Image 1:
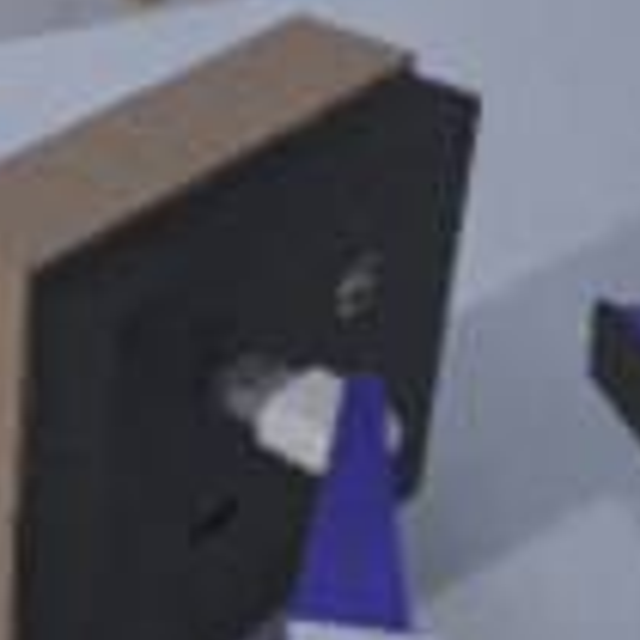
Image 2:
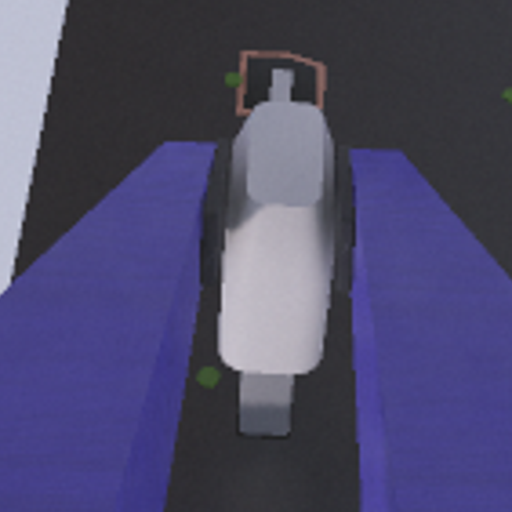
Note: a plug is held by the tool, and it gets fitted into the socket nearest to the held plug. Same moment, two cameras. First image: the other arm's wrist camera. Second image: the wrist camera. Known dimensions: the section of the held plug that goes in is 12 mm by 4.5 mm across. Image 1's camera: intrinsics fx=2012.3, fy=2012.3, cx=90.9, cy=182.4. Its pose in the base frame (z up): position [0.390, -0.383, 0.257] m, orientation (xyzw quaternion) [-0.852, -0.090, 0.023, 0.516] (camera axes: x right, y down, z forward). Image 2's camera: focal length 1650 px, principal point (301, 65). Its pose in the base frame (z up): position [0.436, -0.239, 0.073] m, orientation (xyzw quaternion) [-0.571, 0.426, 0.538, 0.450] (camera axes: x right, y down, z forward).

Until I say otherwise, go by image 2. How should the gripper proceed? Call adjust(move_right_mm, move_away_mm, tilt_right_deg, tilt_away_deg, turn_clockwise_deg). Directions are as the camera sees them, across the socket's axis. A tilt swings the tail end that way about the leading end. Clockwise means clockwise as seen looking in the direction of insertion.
adjust(0.1, 0.1, -1, 0, 0)
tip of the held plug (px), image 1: (228, 374)
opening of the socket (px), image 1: (228, 374)
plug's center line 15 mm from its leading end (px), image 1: (302, 411)
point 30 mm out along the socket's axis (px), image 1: (380, 446)
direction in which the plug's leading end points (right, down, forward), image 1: [-0.77, -0.35, 0.54]
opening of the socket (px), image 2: (266, 381)
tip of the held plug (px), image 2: (265, 380)
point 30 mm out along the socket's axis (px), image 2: (280, 152)
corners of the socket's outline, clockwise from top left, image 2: (242, 326), (295, 328), (291, 440), (235, 437)
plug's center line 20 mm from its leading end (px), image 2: (278, 236)
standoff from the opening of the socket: 0.2 mm
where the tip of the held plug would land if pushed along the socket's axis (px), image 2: (265, 382)
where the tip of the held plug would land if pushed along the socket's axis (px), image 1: (227, 373)
